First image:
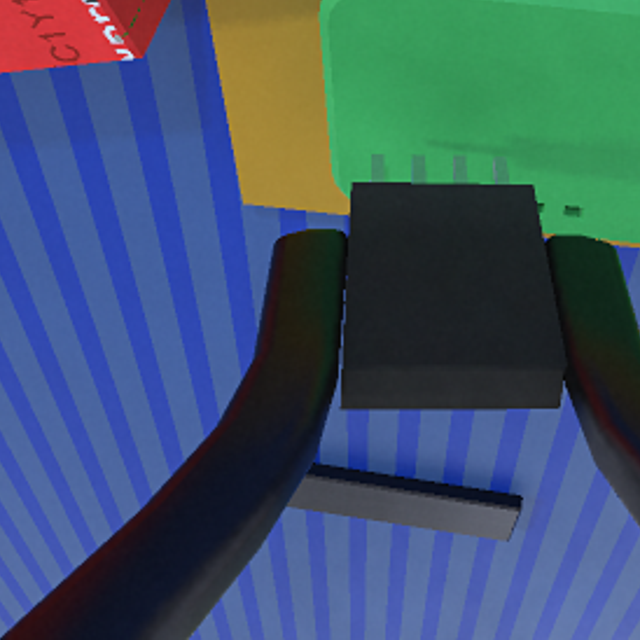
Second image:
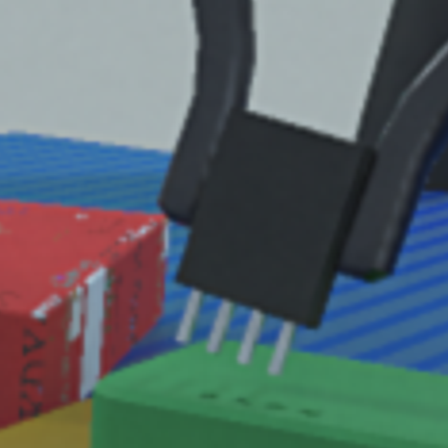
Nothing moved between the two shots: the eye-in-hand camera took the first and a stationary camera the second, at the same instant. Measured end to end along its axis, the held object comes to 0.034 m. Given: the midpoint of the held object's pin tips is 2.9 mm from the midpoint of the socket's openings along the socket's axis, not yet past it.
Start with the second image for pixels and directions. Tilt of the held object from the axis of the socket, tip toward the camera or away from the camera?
toward
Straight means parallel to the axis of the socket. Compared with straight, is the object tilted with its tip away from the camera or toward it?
It's tilted with its tip toward the camera.
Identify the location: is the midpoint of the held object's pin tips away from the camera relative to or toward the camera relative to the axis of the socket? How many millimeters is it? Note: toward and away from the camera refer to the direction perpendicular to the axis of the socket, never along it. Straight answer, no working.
away, 15.1 mm
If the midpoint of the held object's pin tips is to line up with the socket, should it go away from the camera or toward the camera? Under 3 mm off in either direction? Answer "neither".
toward
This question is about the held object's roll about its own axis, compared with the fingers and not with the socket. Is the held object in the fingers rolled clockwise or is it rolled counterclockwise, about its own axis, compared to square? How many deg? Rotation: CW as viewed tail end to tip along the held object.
0°
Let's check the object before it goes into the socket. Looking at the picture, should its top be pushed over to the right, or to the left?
Left
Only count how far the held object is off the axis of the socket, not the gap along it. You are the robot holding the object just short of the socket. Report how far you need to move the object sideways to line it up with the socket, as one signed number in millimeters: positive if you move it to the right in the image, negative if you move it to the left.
+4.9 mm
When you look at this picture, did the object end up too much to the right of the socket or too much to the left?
left
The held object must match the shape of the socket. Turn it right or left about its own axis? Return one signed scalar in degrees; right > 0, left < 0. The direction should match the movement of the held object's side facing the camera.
2
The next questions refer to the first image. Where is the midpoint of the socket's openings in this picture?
(516, 206)
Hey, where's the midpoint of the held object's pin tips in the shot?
(438, 160)
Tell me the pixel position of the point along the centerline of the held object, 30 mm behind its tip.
(451, 355)
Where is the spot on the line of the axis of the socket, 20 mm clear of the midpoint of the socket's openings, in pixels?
(504, 346)
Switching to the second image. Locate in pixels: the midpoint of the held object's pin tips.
(228, 357)
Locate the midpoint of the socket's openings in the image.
(259, 403)
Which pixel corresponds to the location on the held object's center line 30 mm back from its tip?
(295, 156)
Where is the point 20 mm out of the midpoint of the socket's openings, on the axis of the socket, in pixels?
(272, 258)
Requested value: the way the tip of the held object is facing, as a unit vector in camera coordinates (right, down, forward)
[-0.31, 0.94, 0.15]
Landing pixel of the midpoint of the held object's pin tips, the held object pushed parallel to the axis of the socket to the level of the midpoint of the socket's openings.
(226, 377)
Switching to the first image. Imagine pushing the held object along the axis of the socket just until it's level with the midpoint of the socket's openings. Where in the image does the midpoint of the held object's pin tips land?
(441, 142)
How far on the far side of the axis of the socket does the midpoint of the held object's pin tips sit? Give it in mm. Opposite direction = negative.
-11.7
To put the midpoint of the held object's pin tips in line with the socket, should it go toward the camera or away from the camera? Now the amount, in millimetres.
away, 11.7 mm
